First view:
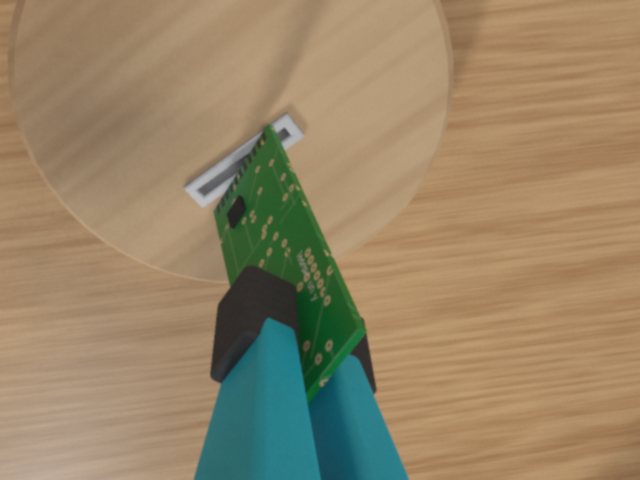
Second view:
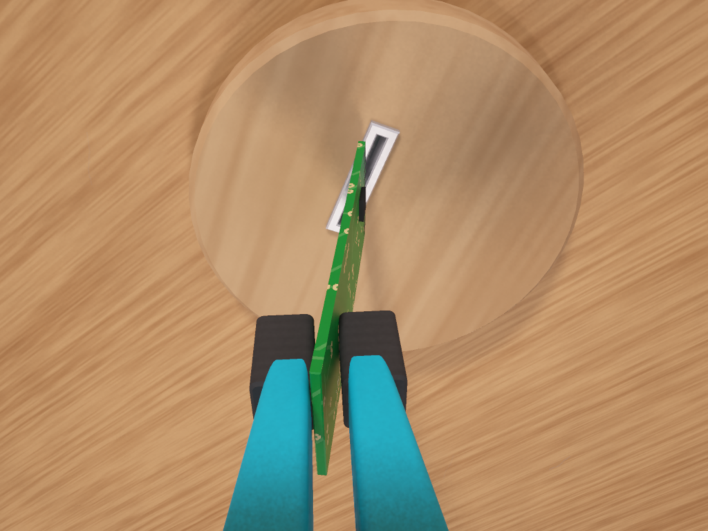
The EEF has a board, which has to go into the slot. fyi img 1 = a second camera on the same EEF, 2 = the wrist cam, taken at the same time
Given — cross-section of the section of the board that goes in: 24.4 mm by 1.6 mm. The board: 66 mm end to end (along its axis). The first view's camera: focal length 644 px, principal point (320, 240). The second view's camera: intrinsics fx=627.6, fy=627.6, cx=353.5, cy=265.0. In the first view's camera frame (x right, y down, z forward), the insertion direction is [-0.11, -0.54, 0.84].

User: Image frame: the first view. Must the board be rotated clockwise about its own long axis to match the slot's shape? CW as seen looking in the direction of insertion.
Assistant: Yes
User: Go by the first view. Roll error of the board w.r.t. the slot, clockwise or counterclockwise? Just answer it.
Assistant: Counterclockwise
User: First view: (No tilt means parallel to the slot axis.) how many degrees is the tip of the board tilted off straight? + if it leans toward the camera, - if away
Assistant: +2.1°
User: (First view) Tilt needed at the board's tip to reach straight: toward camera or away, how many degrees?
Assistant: Away, 2.1°
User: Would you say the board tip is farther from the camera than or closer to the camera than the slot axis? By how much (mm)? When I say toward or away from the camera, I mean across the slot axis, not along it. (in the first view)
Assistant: 0 mm
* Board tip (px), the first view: (242, 169)
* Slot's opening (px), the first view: (243, 163)
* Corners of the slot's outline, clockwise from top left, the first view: (197, 190), (285, 127), (291, 135), (204, 197)
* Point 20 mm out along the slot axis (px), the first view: (245, 207)
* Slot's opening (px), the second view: (361, 183)
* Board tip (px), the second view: (362, 188)
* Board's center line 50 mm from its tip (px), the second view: (333, 347)
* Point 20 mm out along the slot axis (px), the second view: (364, 231)
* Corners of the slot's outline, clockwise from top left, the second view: (377, 135), (386, 138), (346, 227), (337, 225)
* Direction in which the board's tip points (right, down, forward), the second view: [0.11, -0.63, 0.77]
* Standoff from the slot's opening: 3 mm
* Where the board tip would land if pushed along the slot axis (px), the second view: (361, 182)
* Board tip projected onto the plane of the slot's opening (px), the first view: (242, 164)
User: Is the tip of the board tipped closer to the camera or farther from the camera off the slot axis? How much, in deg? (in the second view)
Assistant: Closer, 1.7°
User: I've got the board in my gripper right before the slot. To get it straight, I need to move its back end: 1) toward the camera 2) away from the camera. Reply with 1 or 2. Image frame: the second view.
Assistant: 1
